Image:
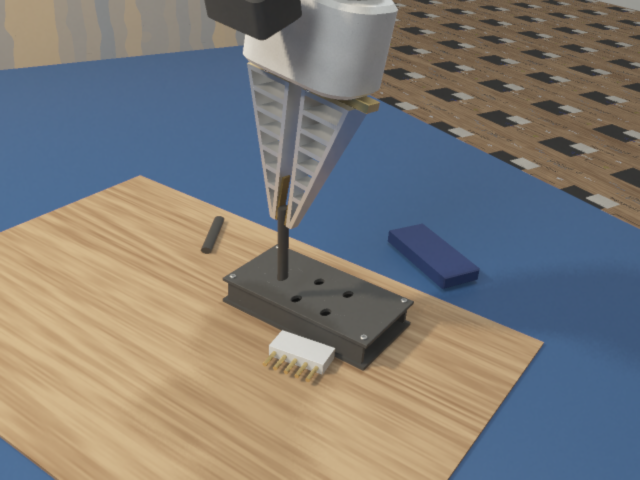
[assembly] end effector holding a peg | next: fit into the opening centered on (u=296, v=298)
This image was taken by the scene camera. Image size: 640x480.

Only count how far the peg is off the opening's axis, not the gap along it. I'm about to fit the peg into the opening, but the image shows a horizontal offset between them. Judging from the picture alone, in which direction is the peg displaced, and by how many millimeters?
Left, 11 mm.
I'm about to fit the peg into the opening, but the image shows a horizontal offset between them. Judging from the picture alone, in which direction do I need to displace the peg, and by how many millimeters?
Right, 11 mm.
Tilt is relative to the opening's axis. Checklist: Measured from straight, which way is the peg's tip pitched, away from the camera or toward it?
The tip is pitched 2° away from the camera.
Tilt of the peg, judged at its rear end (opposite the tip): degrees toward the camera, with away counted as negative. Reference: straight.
2°
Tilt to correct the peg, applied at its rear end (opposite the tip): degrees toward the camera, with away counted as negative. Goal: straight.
-2°
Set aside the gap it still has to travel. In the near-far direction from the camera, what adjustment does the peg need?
Move it nearer the camera.
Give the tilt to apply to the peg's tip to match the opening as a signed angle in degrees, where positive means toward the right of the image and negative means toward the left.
-2°
